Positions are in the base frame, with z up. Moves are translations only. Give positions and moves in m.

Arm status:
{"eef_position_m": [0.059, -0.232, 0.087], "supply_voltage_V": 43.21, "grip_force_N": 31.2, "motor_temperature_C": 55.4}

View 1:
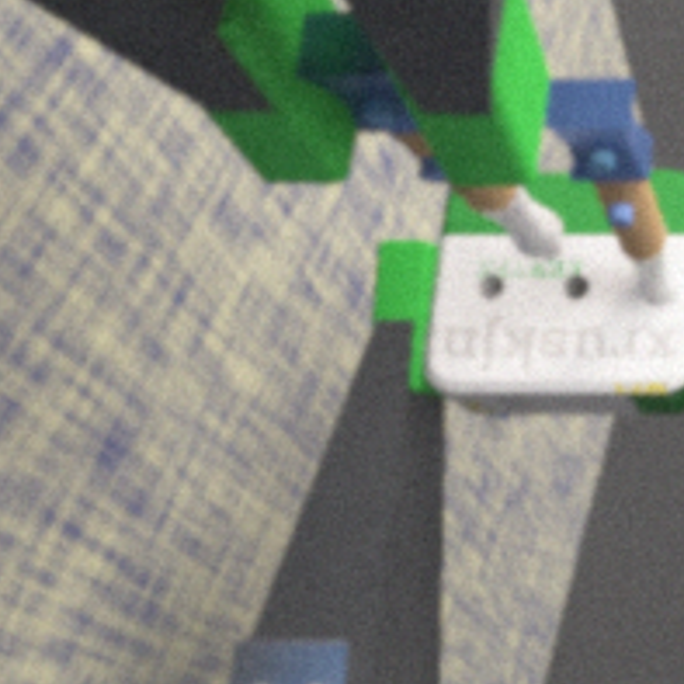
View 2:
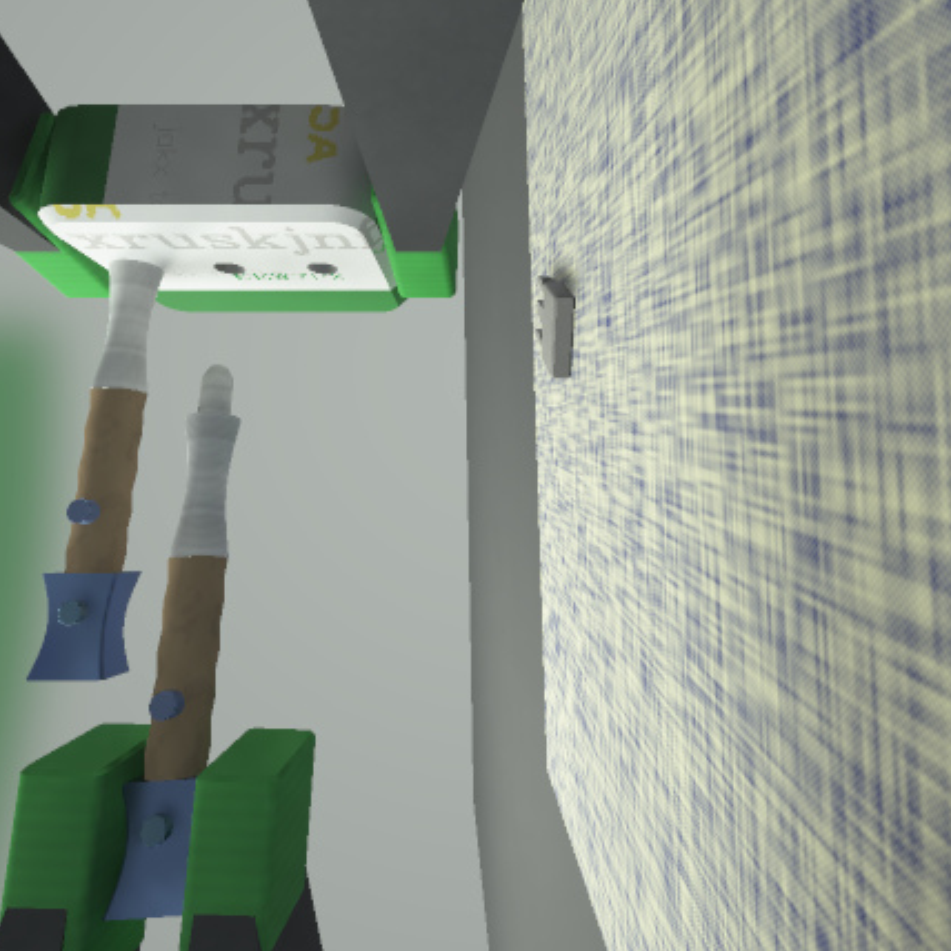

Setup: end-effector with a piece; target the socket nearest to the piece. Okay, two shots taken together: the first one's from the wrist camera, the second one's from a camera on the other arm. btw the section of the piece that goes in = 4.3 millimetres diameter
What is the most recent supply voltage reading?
43.21 V
